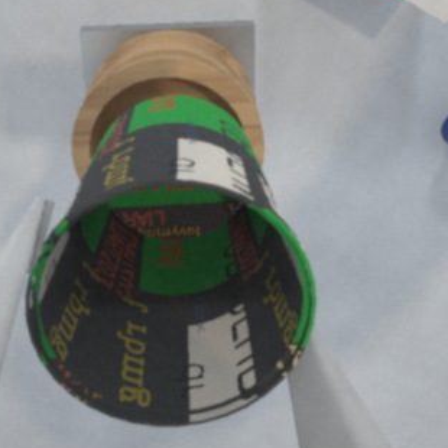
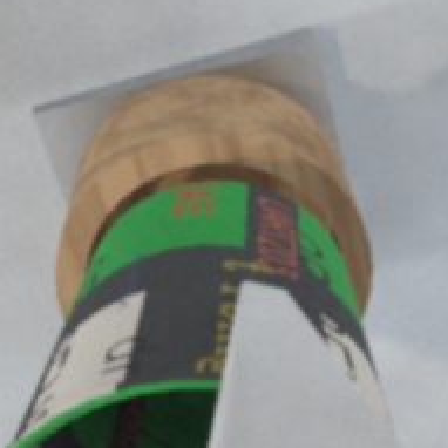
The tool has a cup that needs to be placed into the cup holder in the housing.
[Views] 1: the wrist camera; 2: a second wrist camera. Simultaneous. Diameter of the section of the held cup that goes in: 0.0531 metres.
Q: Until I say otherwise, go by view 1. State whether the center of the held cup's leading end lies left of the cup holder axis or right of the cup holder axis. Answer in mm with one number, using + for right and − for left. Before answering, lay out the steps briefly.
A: Leading end at (175, 170), cup holder at (168, 151)
Gap along the axis ≈ 13.2 mm
Pushed straight in, it lands at (176, 153)
Its miss has a component of 8.5 px right
Scale that way ≈ 2.82 px/mm
Offset = 8.5 / 2.82 = 3.0 mm
=> 3.0
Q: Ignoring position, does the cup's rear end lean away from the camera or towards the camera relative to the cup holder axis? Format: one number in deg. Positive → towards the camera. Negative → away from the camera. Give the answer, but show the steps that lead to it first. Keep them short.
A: If it were straight, the cup would be seen about 28° from end-on
It's seen about 25° from end-on
Its rear end leans 28 - 25 = 3° towards the camera, so its leading end points away from the camera
=> 3
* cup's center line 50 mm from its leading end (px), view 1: (174, 253)
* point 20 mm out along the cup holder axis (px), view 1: (166, 178)
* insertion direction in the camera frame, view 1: [-0.04, -0.34, 0.94]
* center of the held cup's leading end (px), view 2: (219, 301)
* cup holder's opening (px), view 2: (216, 282)
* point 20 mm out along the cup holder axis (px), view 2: (218, 332)
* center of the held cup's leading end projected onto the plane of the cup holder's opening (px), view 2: (217, 269)
